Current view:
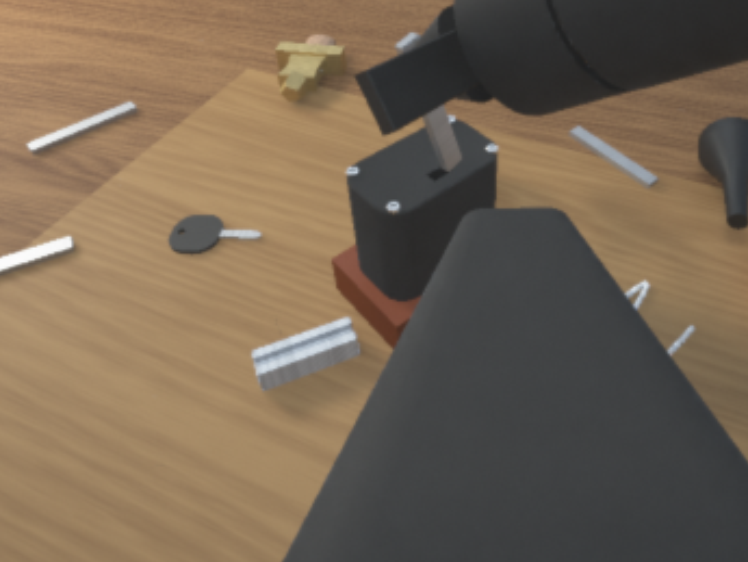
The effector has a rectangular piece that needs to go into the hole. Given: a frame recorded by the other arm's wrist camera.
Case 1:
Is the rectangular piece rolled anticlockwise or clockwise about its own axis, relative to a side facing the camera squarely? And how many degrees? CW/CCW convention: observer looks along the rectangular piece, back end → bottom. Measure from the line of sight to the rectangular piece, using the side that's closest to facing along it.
Hard to tell from this view: somewhere between 5 degrees anticlockwise and 43 degrees anticlockwise. I'd look again from closer, or from another side.
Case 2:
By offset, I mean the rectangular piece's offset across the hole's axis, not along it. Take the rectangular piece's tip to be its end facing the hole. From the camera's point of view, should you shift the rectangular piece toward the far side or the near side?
The far side
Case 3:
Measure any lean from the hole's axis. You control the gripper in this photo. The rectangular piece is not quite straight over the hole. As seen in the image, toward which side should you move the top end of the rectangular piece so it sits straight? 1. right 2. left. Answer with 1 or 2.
1
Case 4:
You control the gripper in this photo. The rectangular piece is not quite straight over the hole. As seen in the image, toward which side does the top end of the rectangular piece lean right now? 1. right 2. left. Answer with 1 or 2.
2
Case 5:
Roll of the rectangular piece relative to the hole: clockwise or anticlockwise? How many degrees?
Can't tell exactly from this view: somewhere between 7 degrees clockwise and 31 degrees anticlockwise. A closer look or another angle would help.
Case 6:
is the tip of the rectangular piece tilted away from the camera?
yes
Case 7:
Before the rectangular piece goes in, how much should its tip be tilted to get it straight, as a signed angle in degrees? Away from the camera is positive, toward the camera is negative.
-6°
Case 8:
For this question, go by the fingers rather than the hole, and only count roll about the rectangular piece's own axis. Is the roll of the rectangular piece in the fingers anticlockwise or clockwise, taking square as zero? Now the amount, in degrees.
Unclear from this view: somewhere between 11 degrees clockwise and 27 degrees anticlockwise. A closer look or another angle would help.
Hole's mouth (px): x=439, y=172
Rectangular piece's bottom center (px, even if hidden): x=452, y=163
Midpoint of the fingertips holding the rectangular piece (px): x=414, y=72
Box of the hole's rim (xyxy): [426, 164, 452, 180]
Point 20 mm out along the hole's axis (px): x=438, y=137
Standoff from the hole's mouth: 10.5 mm
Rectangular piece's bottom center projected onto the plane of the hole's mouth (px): x=452, y=182
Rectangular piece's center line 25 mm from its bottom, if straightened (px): x=451, y=116
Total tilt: 15 degrees
